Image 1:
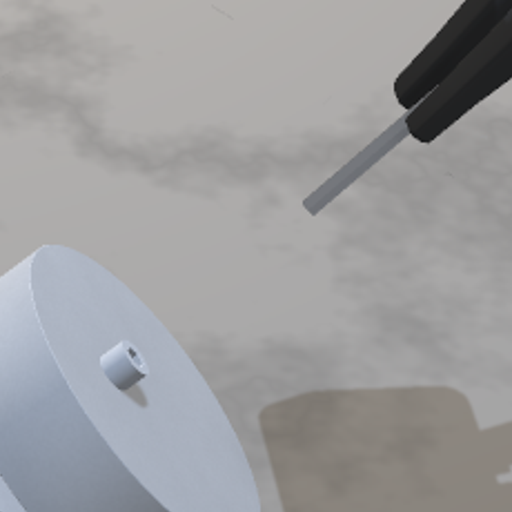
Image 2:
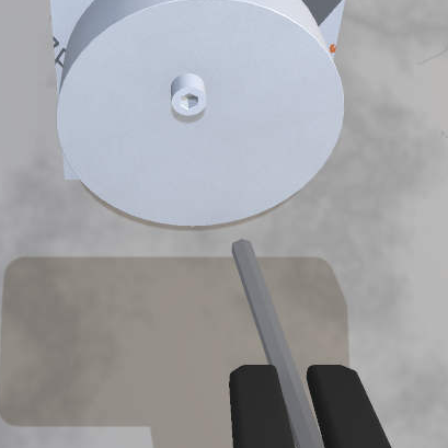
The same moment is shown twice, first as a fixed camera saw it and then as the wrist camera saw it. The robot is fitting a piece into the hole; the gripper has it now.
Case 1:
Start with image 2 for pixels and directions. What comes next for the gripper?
Swing the piece's tail end 8° left, pivoting on its tip. Move the piece 6.0 mm left and 1.1 mm to the near side. Then slide it straight in.
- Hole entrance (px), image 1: x=135, y=357
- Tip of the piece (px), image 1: x=307, y=208
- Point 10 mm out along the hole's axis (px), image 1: x=177, y=327
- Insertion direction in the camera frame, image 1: [-0.76, 0.58, 0.30]
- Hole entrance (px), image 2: x=189, y=101
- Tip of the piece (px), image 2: x=240, y=245
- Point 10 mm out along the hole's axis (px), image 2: x=192, y=129
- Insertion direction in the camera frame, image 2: [0.00, -0.58, 0.82]
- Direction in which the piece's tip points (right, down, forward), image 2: [-0.13, -0.57, 0.81]
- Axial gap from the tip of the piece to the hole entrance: 42.0 mm
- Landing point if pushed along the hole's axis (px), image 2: x=216, y=101
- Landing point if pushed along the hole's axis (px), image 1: x=131, y=336
